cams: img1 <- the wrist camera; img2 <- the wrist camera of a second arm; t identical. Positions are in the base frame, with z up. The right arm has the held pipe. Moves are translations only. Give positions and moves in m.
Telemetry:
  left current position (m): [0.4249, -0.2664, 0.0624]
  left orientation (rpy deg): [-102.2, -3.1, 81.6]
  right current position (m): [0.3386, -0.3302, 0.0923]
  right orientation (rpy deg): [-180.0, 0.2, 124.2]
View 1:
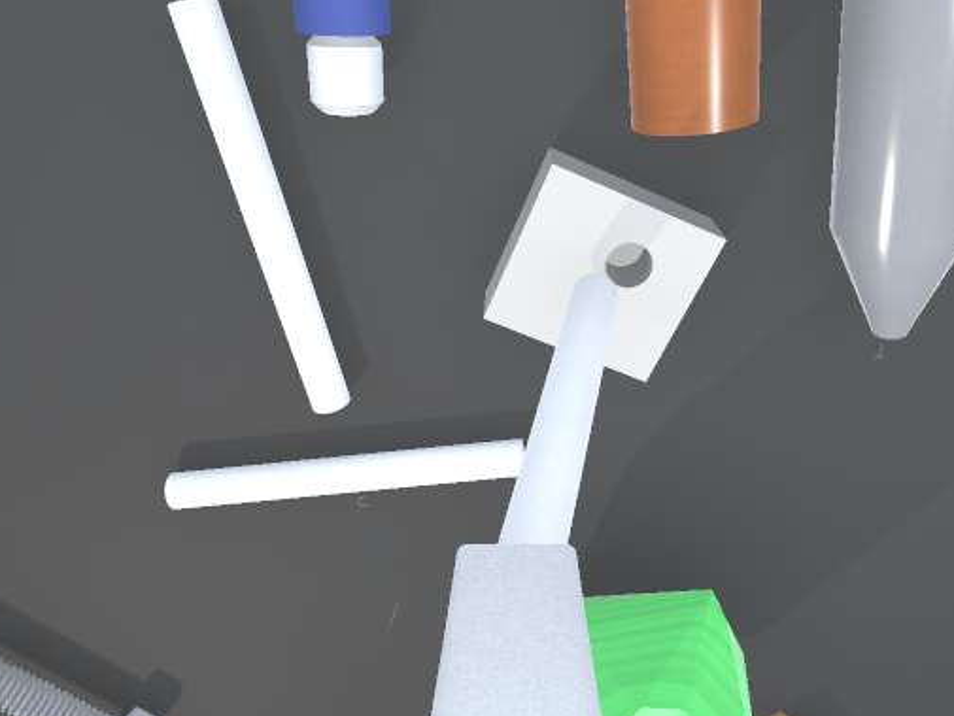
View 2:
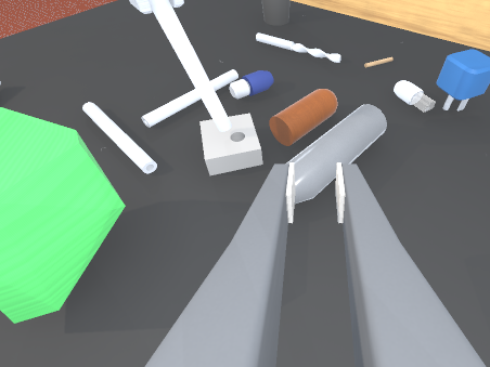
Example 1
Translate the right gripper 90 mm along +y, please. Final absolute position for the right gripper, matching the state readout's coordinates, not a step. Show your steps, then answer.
Now at [0.3386, -0.3302, 0.0923]
Move by [0.0000, 0.0900, 0.0000]
x: 0.3386 + 0.0000 = 0.3386
y: -0.3302 + 0.0900 = -0.2402
z: 0.0923 + 0.0000 = 0.0923
=> [0.3386, -0.2402, 0.0923]
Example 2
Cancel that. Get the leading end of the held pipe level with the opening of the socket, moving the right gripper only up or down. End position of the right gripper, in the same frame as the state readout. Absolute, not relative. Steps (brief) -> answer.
Now at [0.3386, -0.3302, 0.0923]
Move by [0.0000, 0.0000, -0.0055]
x: 0.3386 + 0.0000 = 0.3386
y: -0.3302 + 0.0000 = -0.3302
z: 0.0923 - 0.0055 = 0.0868
=> [0.3386, -0.3302, 0.0868]
